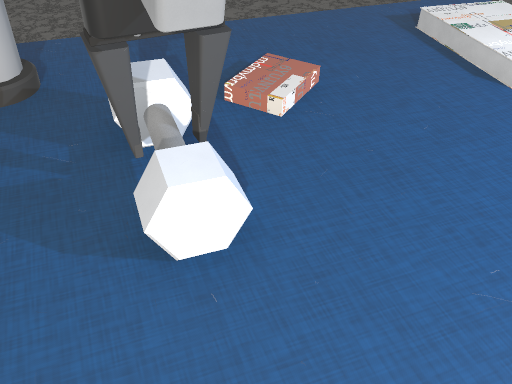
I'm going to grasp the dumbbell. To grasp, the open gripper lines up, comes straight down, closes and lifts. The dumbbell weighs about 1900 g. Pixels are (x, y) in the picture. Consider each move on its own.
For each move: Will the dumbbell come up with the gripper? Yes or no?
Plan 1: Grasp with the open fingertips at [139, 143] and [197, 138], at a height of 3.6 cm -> No
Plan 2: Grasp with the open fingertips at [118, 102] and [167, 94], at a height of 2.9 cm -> No
